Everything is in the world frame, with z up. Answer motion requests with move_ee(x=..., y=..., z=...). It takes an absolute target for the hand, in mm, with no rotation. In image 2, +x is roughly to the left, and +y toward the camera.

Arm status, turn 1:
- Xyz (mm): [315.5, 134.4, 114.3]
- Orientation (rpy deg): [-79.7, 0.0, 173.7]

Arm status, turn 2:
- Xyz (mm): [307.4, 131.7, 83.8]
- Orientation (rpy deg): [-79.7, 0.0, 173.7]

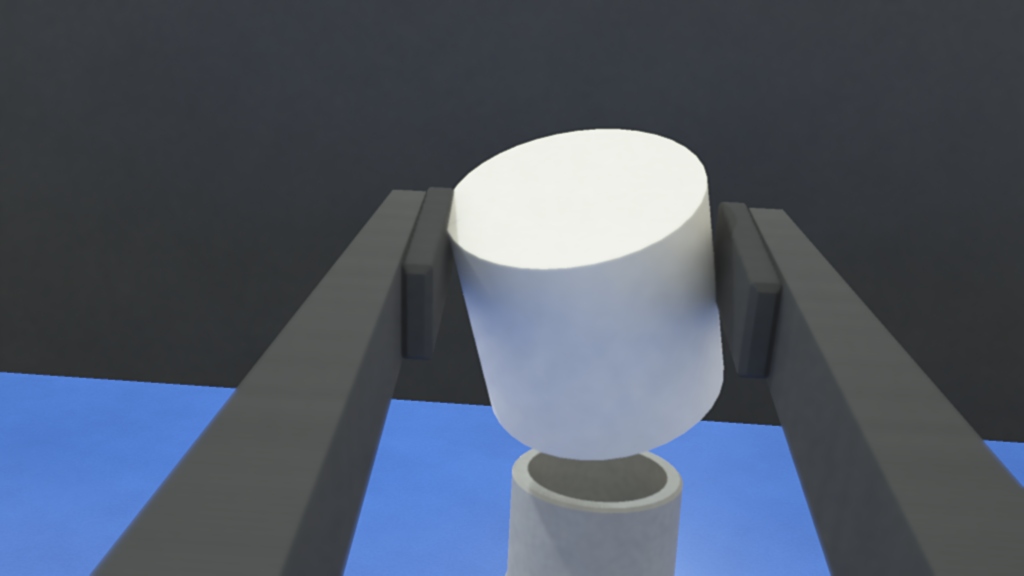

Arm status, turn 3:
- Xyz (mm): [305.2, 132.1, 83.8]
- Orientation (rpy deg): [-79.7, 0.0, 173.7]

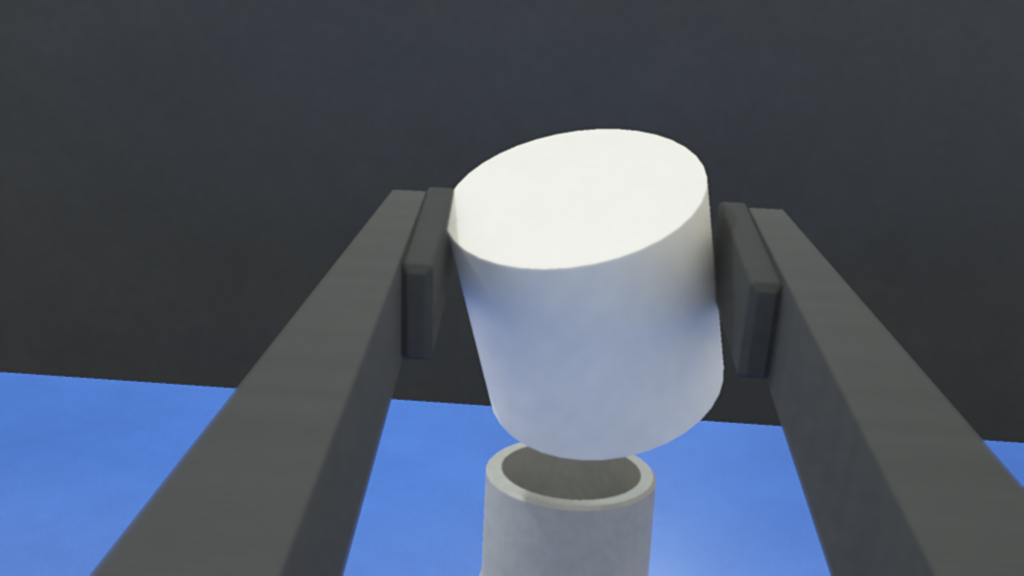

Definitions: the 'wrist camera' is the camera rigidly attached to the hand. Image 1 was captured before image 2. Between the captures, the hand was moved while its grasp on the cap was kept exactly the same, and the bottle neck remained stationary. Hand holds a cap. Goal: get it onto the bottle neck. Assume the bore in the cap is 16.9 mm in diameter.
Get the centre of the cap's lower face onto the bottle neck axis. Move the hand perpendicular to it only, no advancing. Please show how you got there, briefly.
Now at [305.2, 132.1, 83.8]
Move by [2.9, 2.3, 0.0]
x: 305.2 + 2.9 = 308.1
y: 132.1 + 2.3 = 134.4
z: 83.8 + 0.0 = 83.8
Final answer: move_ee(x=308.1, y=134.4, z=83.8)
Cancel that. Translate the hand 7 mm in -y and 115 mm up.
move_ee(x=305.2, y=125.1, z=198.8)
